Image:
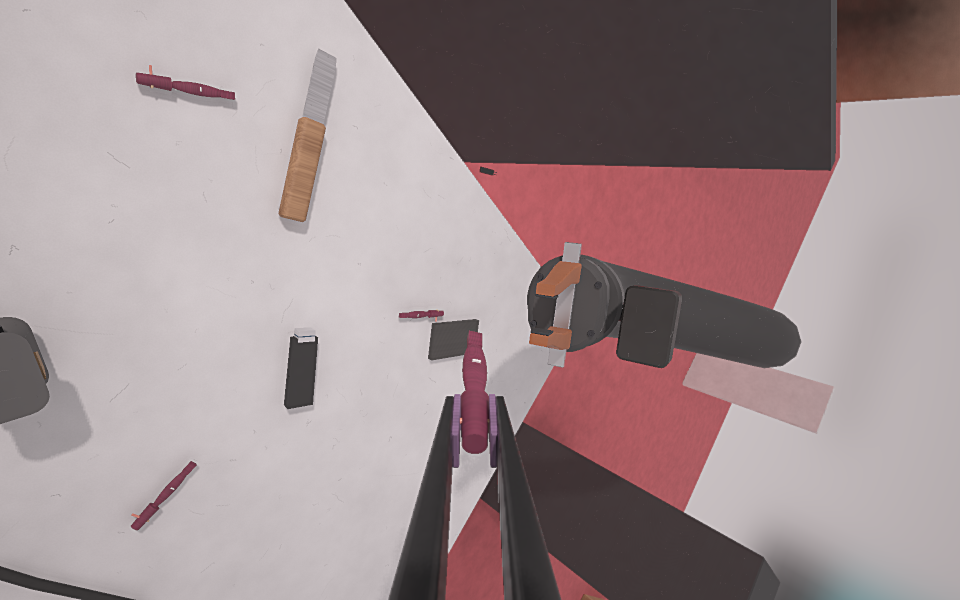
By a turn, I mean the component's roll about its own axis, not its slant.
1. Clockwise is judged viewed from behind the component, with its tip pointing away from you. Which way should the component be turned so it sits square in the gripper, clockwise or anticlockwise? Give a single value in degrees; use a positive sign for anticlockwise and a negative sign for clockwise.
+13
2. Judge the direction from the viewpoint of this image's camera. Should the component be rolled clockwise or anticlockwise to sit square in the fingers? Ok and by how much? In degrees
anticlockwise, 13°
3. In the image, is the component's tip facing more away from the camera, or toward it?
away
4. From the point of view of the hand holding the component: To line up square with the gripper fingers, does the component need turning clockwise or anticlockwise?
anticlockwise
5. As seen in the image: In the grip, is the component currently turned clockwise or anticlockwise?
clockwise
